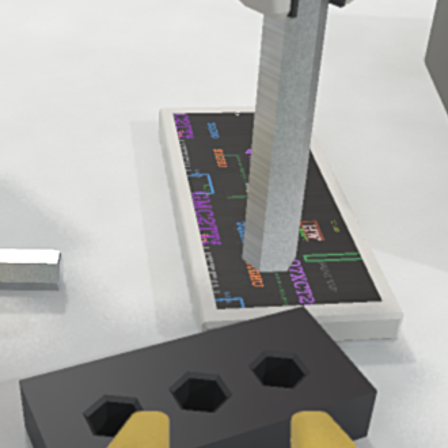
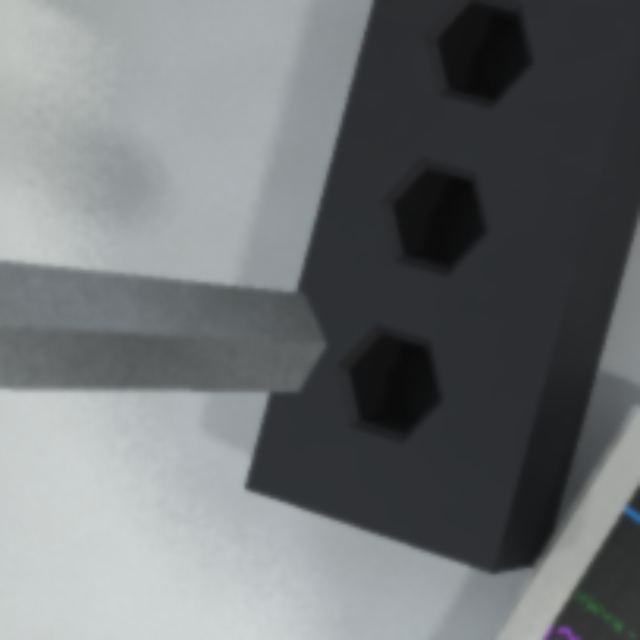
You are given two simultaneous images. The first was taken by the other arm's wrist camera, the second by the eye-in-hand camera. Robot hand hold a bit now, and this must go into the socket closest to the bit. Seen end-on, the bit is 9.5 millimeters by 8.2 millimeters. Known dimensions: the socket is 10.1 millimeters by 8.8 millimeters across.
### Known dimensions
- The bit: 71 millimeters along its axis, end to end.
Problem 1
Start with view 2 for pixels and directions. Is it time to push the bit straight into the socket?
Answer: Not yet. Turn the bit 12° clockwise, as seen from its rear end. Move the bit 3.1 mm toward the bottom of the picture and 2.9 mm further from the camera. Then guide it straight in.

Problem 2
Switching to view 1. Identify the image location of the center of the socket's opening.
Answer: (279, 368)

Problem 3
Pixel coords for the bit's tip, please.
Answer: (268, 260)

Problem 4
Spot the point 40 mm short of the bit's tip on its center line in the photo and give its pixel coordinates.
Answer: (293, 34)

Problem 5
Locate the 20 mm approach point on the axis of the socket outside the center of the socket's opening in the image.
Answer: (290, 285)

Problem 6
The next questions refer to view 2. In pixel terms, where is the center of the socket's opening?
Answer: (389, 383)

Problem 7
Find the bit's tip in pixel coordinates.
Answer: (279, 341)

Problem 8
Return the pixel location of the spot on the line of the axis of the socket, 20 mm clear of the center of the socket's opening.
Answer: (278, 378)

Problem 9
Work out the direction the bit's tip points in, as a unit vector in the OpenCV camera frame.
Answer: [0.28, 0.02, 0.96]

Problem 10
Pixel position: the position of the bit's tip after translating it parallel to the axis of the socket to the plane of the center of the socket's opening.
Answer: (418, 353)

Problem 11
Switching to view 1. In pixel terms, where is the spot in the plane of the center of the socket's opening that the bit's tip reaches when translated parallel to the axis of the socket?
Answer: (257, 366)
